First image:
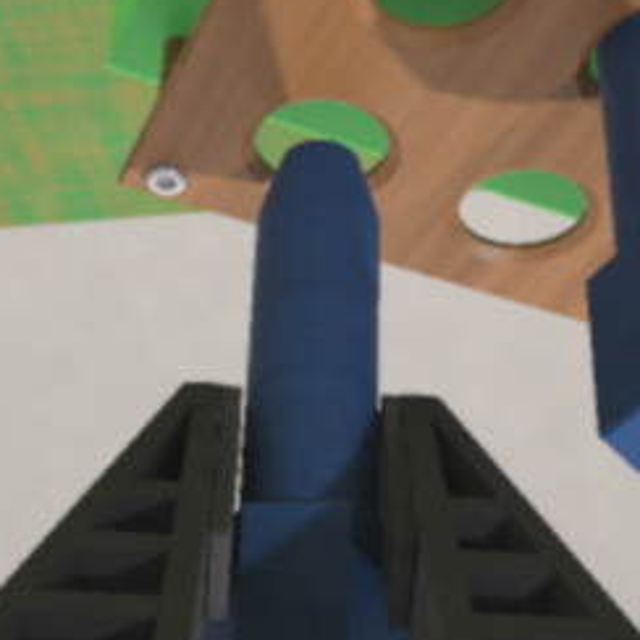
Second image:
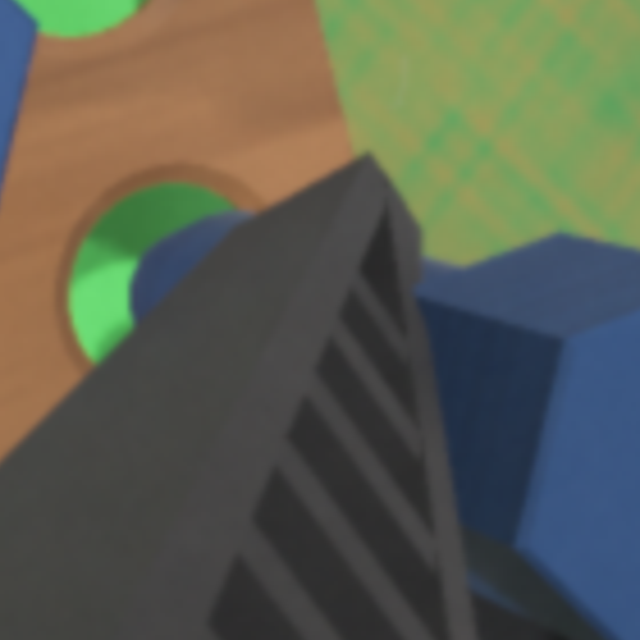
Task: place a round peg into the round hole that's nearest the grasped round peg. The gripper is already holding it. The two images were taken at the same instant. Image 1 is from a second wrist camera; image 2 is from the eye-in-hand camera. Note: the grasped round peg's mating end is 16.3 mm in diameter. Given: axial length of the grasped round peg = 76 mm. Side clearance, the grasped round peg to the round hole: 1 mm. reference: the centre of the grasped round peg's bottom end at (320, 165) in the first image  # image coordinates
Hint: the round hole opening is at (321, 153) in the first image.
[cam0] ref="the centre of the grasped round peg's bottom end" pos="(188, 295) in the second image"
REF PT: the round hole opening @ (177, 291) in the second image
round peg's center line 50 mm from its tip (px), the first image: (308, 498)
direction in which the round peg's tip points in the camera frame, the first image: [0.03, -0.86, 0.51]
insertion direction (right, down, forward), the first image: [0.03, -0.86, 0.51]
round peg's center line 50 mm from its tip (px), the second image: (473, 396)
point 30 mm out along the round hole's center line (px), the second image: (329, 345)
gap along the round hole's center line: 2 mm
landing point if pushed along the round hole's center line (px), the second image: (178, 291)
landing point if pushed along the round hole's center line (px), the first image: (320, 153)
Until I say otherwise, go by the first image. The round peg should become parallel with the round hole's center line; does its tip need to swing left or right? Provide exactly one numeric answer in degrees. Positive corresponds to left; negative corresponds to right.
0
